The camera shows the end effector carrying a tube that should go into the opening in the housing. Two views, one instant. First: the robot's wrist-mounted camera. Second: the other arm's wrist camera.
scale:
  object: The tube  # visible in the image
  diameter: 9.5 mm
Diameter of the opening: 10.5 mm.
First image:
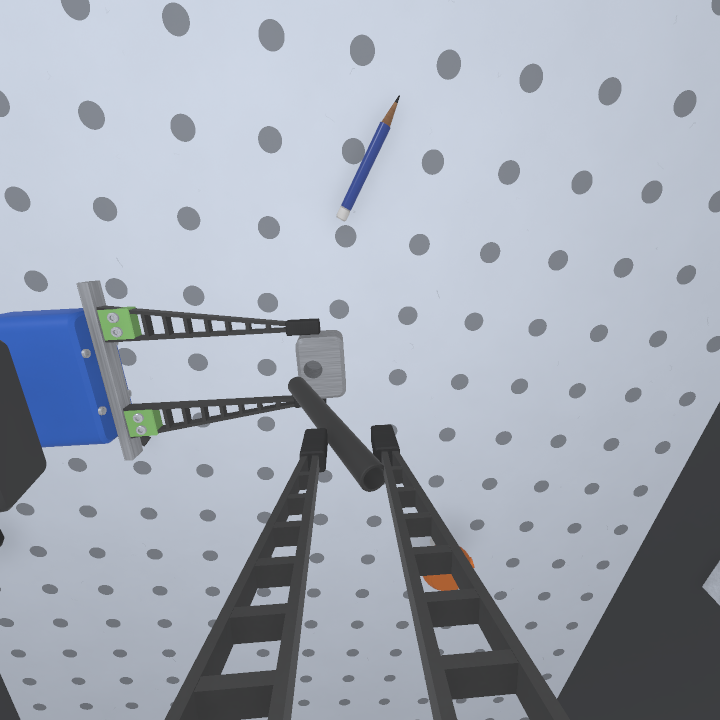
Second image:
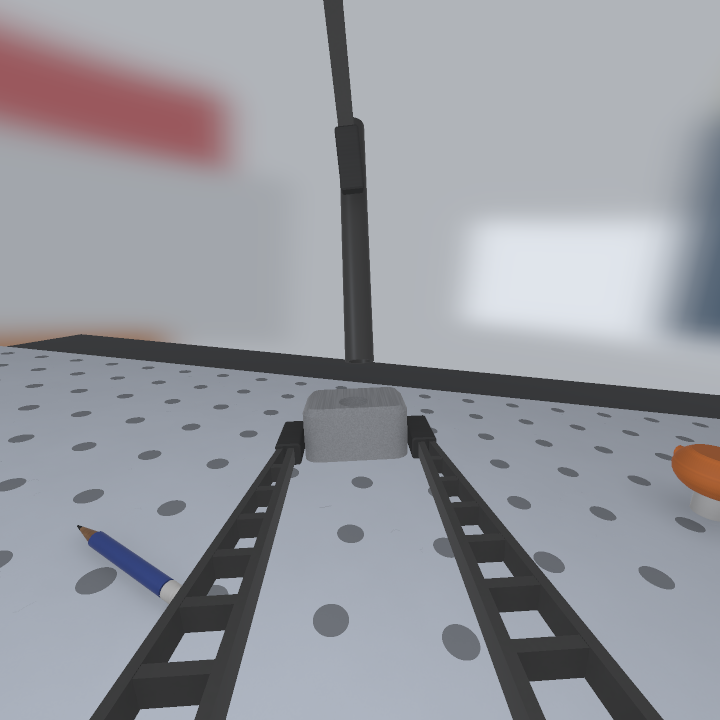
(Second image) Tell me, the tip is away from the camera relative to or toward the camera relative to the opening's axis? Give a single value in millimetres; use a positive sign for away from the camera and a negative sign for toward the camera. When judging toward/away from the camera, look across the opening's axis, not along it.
-7
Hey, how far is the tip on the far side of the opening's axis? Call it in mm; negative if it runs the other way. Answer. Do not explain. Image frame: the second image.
-7
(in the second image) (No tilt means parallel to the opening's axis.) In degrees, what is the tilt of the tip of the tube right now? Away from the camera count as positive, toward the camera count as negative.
-22°
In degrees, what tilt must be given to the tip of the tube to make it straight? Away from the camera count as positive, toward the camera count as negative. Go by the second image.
+22°
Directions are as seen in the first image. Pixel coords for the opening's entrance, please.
[313, 369]
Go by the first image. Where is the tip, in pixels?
[296, 385]
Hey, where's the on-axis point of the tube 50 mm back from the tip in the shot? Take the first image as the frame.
[330, 426]
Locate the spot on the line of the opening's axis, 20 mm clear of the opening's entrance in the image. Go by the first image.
[310, 382]
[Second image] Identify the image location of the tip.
[359, 361]
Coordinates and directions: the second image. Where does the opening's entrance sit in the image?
[353, 401]
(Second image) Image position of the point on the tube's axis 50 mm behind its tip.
[354, 221]
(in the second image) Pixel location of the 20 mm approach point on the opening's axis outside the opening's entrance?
[351, 346]
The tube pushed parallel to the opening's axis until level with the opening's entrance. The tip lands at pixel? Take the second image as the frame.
[361, 408]
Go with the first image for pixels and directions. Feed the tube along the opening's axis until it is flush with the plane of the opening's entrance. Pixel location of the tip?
[300, 374]
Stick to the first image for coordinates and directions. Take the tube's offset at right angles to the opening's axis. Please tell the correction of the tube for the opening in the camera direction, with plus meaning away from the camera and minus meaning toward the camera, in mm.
-5 mm
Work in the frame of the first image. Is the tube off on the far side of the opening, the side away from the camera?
Yes
